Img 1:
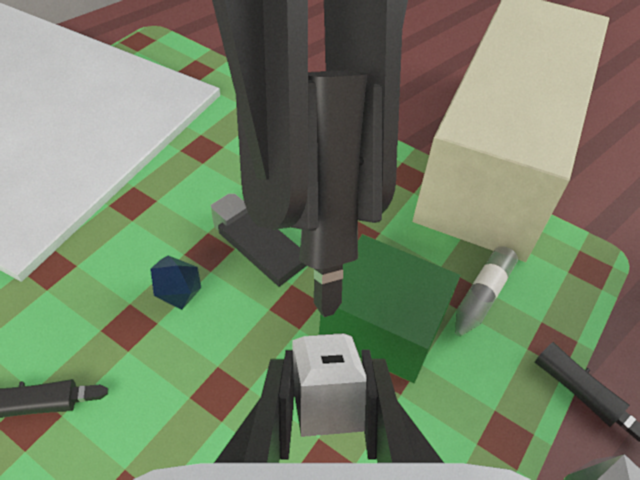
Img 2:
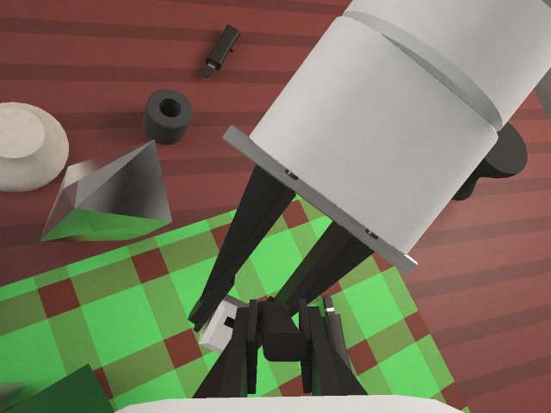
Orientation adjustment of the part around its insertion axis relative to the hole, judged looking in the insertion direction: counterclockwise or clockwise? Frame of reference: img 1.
clockwise
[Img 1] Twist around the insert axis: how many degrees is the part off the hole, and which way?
25°, counterclockwise
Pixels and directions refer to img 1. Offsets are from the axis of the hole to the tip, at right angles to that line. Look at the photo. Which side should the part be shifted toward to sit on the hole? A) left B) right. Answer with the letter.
B
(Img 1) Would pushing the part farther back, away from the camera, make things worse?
No
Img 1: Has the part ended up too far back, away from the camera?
No
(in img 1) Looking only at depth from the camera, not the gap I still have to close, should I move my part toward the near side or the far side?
Toward the far side.
